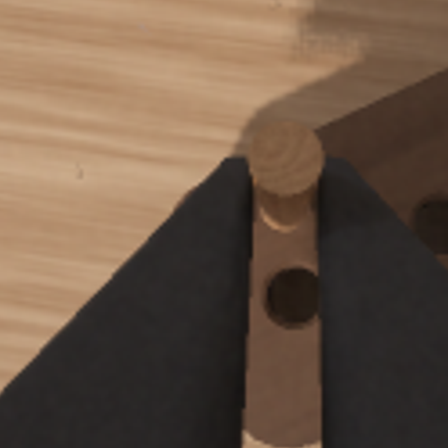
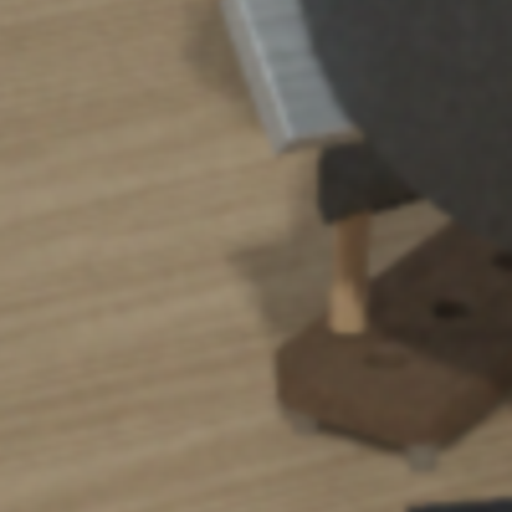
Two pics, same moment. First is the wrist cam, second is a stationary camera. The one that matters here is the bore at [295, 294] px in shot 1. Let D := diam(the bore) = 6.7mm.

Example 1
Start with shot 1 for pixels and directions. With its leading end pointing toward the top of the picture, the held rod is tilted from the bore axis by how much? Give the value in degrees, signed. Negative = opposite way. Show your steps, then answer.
Leading end at [285, 206]
30 mm back along its center line: [285, 168]
If it were straight, that would be at [249, 168]
The difference has a component of 0.1 px toward the bottom of the picture
At about 12.03 px/mm, that's 0.1 / 12.03 = 0.0 mm
Its rear end leans asin(0.0 / 30) = 0° that way
Answer: 0
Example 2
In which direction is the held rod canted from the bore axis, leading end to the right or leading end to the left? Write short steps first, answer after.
Leading end at [285, 206]
30 mm back along its center line: [285, 168]
If it were straight, that would be at [249, 168]
The difference has a component of 35.7 px to the right
At about 12.16 px/mm, that's 35.7 / 12.16 = 2.9 mm
Its rear end leans asin(2.9 / 30) = 6° that way, so its leading end points to the left
Answer: left
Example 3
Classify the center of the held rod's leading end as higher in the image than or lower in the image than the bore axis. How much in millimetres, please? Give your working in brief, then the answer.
Leading end at [285, 206], bore at [295, 294]
Gap along the axis ≈ 1.4 mm
Pushed straight in, it lands at [286, 207]
Its miss has a component of 87.0 px toward the top of the picture
Scale that way ≈ 8.6 px/mm
Offset = 87.0 / 8.6 = 10.1 mm
Answer: higher, 10.1 mm
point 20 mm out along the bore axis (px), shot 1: [276, 294]
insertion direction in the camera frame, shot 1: [0.08, 0.22, 0.97]
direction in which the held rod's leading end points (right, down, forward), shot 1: [-0.02, 0.22, 0.97]
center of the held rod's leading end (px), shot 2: [347, 326]
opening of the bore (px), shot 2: [387, 357]
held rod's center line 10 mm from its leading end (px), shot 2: [350, 268]
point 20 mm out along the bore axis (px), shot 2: [383, 243]
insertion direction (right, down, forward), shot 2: [0.03, 0.89, 0.45]
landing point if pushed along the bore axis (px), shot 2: [348, 333]
